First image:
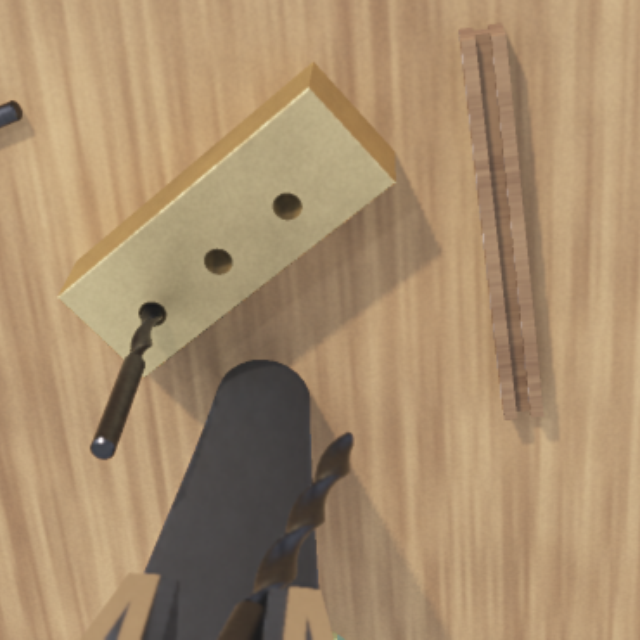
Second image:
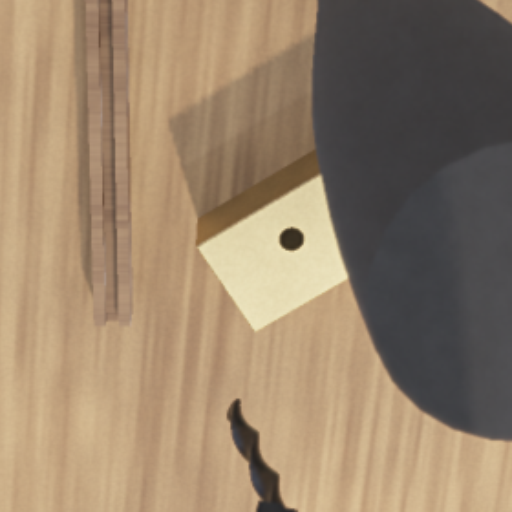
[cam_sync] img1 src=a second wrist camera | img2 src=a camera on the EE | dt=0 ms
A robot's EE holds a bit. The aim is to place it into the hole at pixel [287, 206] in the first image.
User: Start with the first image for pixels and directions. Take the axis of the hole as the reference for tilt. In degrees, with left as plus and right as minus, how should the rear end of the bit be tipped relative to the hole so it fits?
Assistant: -15°
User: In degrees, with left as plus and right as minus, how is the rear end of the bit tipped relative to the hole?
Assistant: +15°
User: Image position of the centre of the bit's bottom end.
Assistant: (346,444)
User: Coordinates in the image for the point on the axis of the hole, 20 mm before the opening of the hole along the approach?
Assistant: (277,257)
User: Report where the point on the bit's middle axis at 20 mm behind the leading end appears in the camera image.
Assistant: (290,546)
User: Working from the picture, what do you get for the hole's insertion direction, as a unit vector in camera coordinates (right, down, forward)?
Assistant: [0.06, -0.42, 0.91]
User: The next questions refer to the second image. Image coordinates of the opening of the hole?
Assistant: (291,239)
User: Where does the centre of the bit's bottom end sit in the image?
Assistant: (233,409)
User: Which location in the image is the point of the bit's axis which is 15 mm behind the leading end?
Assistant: (262,472)
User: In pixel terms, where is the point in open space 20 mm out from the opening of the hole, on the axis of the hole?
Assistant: (297,281)
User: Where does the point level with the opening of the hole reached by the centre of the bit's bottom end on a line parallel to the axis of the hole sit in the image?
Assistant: (231,228)
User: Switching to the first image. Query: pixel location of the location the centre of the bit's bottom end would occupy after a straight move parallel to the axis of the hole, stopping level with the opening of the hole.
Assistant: (358,210)
